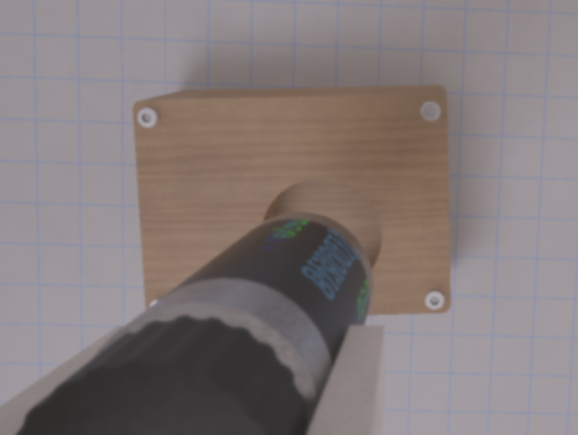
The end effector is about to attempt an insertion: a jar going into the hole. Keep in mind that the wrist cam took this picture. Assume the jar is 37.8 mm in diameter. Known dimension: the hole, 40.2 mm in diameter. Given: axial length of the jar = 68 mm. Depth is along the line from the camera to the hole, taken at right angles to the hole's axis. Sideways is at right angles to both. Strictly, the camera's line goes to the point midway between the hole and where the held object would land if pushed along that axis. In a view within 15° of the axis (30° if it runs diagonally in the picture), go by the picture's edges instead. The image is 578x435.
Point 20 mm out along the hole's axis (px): (305, 265)
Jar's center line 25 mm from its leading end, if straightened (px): (267, 344)
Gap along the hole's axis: 37.2 mm

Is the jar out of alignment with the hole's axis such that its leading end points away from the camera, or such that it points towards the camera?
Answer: Away

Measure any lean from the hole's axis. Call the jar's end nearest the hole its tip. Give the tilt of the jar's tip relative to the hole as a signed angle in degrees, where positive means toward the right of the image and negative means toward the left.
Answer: +4°
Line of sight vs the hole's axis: 26°
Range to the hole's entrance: 18.2 cm
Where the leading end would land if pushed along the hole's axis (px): (333, 226)

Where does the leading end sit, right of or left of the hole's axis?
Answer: Right

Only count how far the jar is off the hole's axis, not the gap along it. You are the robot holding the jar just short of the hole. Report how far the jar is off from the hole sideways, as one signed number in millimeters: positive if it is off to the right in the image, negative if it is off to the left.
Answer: +1.6 mm

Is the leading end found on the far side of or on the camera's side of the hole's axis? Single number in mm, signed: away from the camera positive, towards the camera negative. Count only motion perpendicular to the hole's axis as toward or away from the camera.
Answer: -5.1

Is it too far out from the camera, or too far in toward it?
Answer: Too far in toward the camera, 5.1 mm.
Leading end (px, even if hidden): (301, 283)
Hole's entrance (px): (321, 237)
